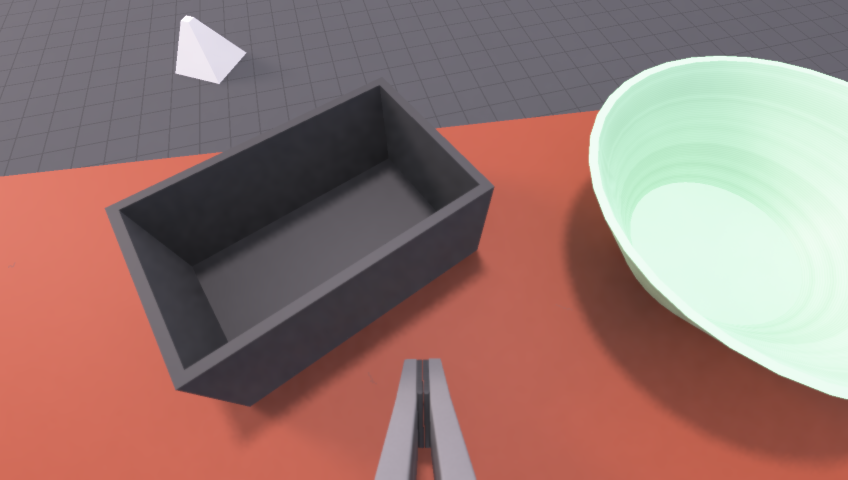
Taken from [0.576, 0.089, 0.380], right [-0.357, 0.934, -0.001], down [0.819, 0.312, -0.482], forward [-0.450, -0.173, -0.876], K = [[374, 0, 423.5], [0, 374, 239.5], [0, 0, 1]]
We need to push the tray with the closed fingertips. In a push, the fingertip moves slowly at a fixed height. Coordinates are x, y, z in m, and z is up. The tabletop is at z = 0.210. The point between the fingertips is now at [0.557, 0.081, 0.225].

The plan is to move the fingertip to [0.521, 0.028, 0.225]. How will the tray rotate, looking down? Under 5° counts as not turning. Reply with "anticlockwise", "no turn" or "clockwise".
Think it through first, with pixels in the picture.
The push goes from [423, 384] to [342, 263].
In the picture, it goes mostly up.
The center of mass is at [323, 238]. Projected to the push's height, it's at [326, 244].
The push's line passes through the center of mass.
Pushing up, through the center of mass, slides it with almost no turn.
Answer: no turn

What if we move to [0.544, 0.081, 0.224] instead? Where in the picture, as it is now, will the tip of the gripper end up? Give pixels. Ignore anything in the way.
[433, 354]

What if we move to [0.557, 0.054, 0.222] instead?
[360, 363]
